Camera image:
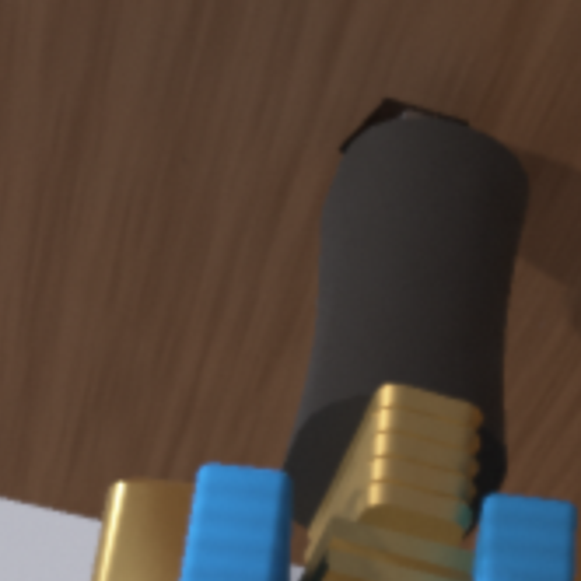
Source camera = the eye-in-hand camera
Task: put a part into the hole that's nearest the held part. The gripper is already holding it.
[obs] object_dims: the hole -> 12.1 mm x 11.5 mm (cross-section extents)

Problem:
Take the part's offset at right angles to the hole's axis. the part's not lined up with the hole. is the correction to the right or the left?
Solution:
to the left

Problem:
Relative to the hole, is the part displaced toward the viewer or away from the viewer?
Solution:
Toward the viewer
